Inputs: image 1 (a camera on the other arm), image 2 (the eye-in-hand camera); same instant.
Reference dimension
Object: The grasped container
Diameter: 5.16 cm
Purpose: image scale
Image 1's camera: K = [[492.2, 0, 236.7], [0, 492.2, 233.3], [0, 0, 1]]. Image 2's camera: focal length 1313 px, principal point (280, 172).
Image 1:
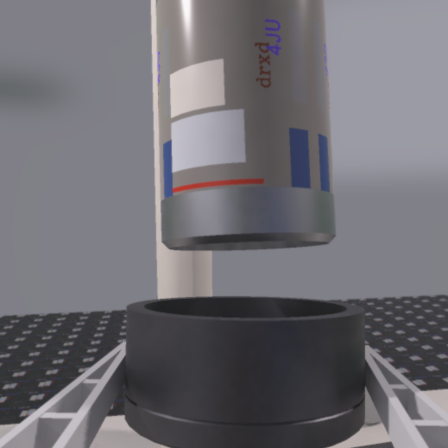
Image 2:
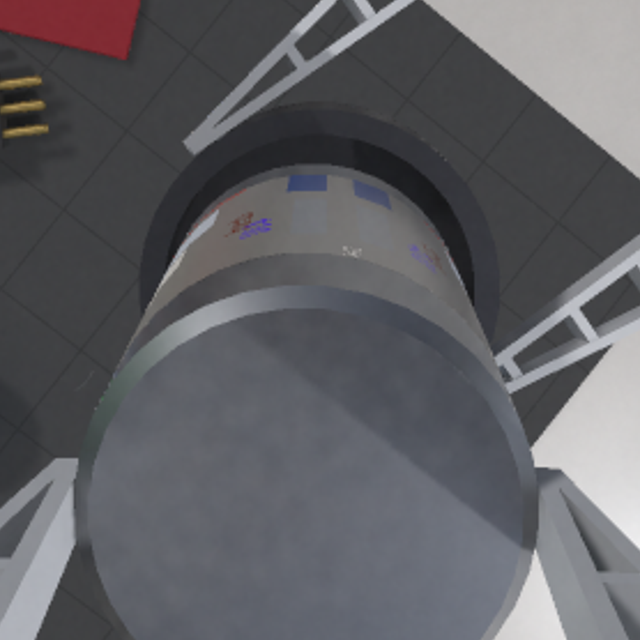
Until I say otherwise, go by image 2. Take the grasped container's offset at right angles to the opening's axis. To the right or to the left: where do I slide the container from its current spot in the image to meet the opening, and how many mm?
To the right, 0.8 mm
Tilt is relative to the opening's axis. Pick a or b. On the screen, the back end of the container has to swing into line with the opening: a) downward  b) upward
b
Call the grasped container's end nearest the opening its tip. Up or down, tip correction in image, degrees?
Down 3°
